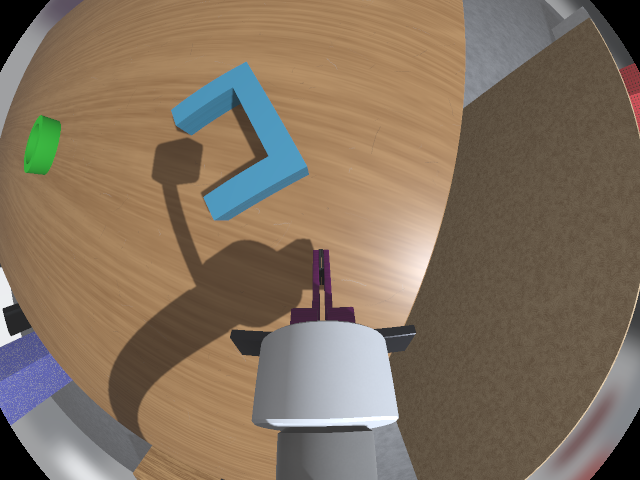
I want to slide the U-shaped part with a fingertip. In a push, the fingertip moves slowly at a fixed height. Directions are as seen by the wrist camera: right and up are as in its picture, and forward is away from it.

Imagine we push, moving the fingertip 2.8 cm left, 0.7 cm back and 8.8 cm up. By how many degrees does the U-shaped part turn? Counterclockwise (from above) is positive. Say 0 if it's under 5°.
12

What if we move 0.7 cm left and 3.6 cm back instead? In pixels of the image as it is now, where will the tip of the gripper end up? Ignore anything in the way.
(310, 262)

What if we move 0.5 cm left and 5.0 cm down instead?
(315, 321)
